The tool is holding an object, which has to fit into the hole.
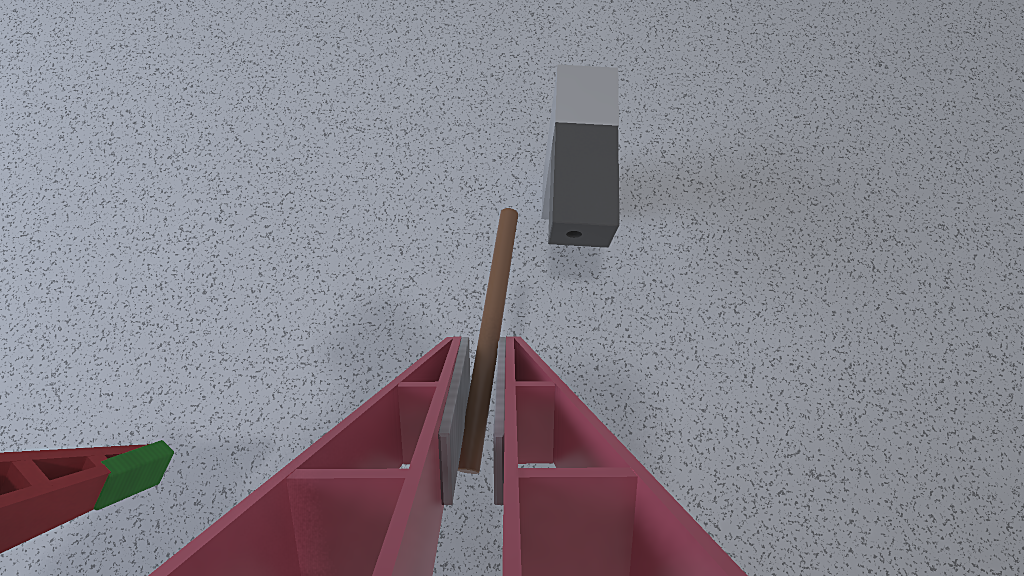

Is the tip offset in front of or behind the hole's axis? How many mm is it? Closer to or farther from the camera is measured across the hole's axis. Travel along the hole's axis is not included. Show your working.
Tip at [509, 213], hole at [574, 234]
Gap along the axis ≈ 9.0 mm
Pushed straight in, it lands at [511, 184]
Its miss has a component of 47.4 px toward the viewer
Scale that way ≈ 1.55 px/mm
Offset = 47.4 / 1.55 = 30.6 mm
So: 30.6 mm in front
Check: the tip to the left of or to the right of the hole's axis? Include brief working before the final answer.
Tip at [509, 213], hole at [574, 234]
Gap along the axis ≈ 9.0 mm
Pushed straight in, it lands at [511, 184]
Its miss has a component of 64.1 px to the left
Scale that way ≈ 3.25 px/mm
Offset = 64.1 / 3.25 = 19.7 mm
So: left
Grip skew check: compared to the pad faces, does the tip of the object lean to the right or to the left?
right
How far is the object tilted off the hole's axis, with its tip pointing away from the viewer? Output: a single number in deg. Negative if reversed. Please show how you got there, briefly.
If it were straight, the object would be seen about 62° from end-on
It's seen about 52° from end-on
Its back end leans 62 - 52 = 10° toward the viewer, so its tip points away from the viewer
So: 10
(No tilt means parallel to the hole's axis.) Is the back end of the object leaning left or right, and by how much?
Left, 3°
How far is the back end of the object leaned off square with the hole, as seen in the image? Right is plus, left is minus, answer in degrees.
-3°
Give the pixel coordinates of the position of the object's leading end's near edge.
[509, 207]
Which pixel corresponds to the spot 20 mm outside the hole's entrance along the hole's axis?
[572, 290]
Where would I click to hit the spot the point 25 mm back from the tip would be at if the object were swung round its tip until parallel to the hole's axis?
[503, 300]
